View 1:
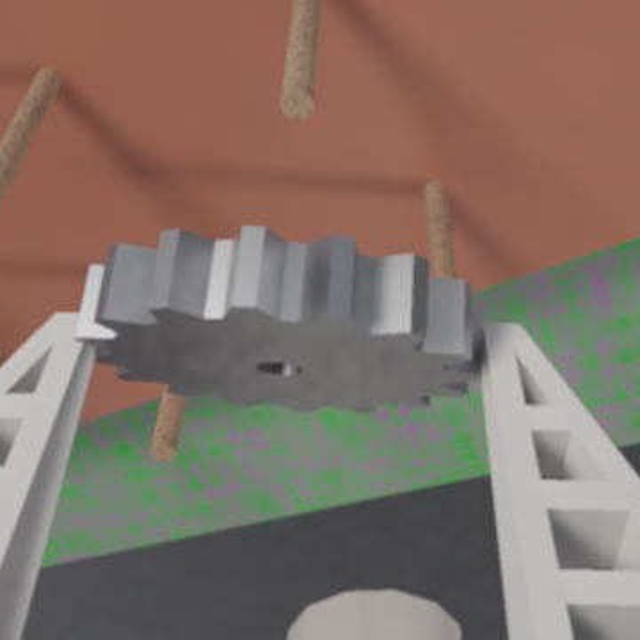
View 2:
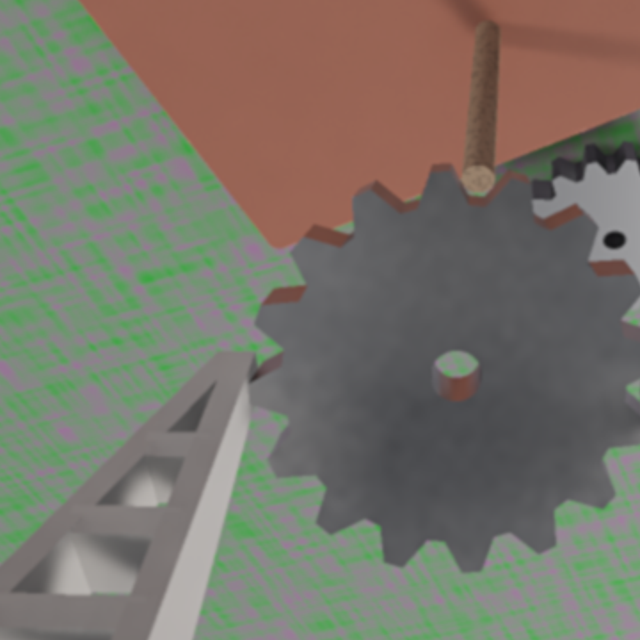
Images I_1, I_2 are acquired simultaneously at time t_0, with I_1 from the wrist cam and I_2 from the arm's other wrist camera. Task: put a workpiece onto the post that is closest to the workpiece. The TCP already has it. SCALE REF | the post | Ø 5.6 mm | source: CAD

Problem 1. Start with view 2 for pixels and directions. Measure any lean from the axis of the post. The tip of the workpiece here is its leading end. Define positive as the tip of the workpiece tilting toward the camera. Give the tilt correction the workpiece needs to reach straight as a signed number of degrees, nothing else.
28

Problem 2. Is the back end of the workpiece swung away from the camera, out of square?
No

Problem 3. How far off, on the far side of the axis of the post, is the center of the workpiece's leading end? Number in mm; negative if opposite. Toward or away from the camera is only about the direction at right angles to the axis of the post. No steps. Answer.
-2.2

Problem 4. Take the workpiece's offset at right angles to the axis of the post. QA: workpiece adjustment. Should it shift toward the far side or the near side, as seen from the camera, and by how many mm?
Far side, 2.2 mm

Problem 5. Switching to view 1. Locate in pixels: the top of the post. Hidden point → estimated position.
(297, 104)

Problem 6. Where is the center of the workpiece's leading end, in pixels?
(286, 300)

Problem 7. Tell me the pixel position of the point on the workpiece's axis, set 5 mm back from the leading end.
(282, 338)

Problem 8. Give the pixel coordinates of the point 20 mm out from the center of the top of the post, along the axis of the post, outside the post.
(289, 178)

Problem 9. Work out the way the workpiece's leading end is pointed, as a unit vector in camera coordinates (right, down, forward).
[0.07, -0.87, 0.49]

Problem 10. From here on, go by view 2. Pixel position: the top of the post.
(478, 179)

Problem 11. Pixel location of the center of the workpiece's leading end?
(456, 353)

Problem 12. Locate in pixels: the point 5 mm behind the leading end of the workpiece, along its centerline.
(456, 366)

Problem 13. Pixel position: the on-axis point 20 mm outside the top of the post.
(472, 255)

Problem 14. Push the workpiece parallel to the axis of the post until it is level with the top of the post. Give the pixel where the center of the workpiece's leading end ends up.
(471, 167)

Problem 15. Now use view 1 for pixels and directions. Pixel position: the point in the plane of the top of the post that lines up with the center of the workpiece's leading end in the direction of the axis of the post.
(303, 116)
